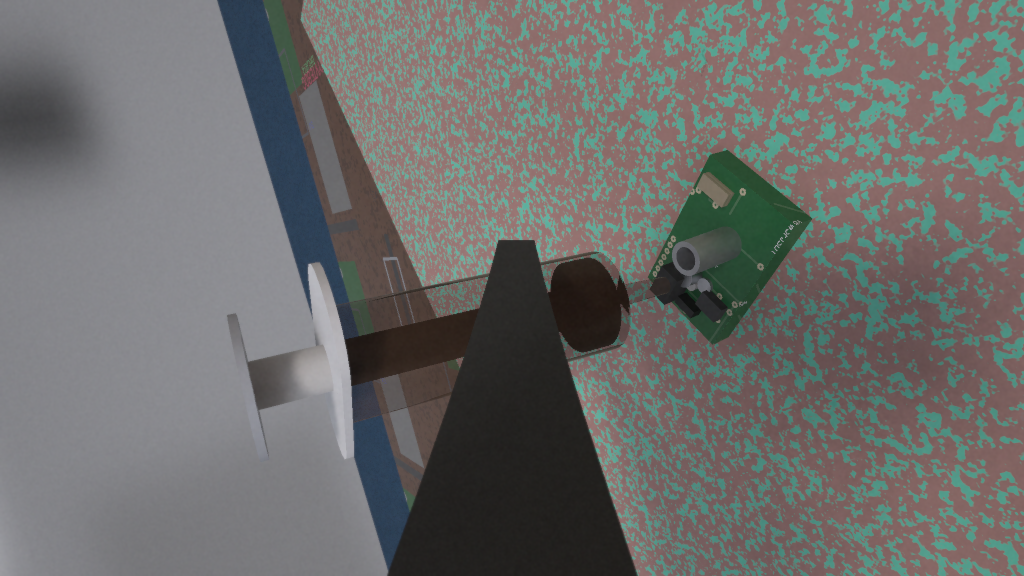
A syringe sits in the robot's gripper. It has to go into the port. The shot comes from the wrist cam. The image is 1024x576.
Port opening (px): (685, 258)
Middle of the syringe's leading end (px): (664, 285)
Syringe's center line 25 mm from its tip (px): (573, 307)
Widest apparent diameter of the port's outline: 24 px
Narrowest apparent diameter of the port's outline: 18 px
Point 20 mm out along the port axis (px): (626, 281)
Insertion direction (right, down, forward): [0.82, -0.29, 0.49]
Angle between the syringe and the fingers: 64°
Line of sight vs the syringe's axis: 54°
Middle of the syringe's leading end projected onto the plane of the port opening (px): (694, 273)
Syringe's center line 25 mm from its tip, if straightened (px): (584, 317)
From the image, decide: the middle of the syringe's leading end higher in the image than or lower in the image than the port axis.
Lower
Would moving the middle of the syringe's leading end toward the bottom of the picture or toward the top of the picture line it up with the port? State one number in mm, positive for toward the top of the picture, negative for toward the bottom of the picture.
4
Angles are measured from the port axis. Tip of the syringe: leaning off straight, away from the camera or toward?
Toward
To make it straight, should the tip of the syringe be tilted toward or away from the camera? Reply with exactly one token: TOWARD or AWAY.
AWAY
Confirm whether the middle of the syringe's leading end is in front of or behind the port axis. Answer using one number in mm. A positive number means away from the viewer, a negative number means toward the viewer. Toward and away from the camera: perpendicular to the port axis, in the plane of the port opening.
-1
